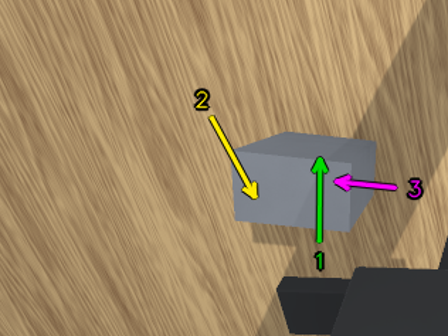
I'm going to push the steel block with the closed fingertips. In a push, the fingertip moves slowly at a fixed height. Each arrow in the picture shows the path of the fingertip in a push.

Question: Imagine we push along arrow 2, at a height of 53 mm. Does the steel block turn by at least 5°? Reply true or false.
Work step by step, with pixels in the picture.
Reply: The push goes from [211, 117] to [254, 196].
In the picture, it goes mostly down.
The center of mass is at [314, 176]. Projected to the push's height, it's at [303, 184].
The push's line passes left of the center of mass.
Pushing down, left of the center of mass, turns it counterclockwise.
Answer: true
